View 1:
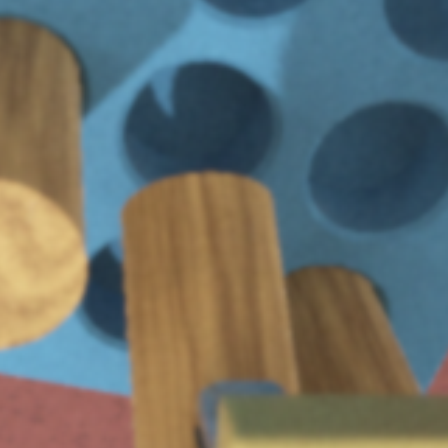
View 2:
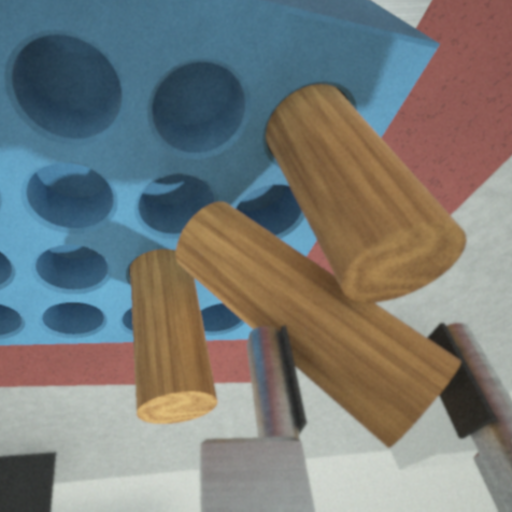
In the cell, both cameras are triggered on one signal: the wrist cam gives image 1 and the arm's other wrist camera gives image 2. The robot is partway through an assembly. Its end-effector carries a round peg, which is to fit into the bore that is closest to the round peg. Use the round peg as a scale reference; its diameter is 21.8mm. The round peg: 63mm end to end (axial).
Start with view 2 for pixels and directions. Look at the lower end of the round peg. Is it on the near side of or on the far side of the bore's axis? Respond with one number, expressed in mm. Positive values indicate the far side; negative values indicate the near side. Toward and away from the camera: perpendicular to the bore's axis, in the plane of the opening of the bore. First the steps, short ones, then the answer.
View 2: tip at x=206, y=236, bore at x=177, y=208
View 1: tip at x=195, y=210, bore at x=199, y=135
Let g be the gap along the axis, d the offset away from view 2's camera, and s the offset to the right in view 2
s ≈ 6.4 mm
In view 2 it looks 8.9 mm out along the axis: 0.66 g + 0.75 d - 0.03 s = 8.9
In view 1 it looks -3.3 mm across the axis (right is positive): -0.98 d - 0.18 s = -3.3
Solving: g = 11.3 mm, d = 2.2 mm
=> 2.2
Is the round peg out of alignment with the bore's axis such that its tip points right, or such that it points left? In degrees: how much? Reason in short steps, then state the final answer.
Tip at x=206, y=236
50 mm back along its center line: x=364, y=358
If it were straight, that would be at x=249, y=418
The difference has a component of 132.1 px right
At about 4.95 px/mm, that's 132.1 / 4.95 = 26.7 mm
Its tail end leans asin(26.7 / 50) = 32° that way, so its tip points left
=> Left, 32°
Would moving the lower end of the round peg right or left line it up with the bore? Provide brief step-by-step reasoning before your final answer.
Tip at x=206, y=236, bore at x=177, y=208
Gap along the axis ≈ 11.3 mm
Pushed straight in, it lands at x=199, y=210
Its miss has a component of 21.7 px right
Scale that way ≈ 3.36 px/mm
Offset = 21.7 / 3.36 = 6.5 mm
=> Left
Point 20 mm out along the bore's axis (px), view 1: x=217, y=199
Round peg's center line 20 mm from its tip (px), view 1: x=208, y=340
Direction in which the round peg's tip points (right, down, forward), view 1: [-0.02, -0.90, 0.43]
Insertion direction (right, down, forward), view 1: [0.02, -0.54, 0.84]
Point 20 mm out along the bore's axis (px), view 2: x=186, y=259
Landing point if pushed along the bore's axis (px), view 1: x=187, y=175
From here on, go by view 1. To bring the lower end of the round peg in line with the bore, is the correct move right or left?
Right
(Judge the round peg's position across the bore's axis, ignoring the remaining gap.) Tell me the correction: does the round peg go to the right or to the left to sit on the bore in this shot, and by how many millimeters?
To the right, 3.2 millimeters
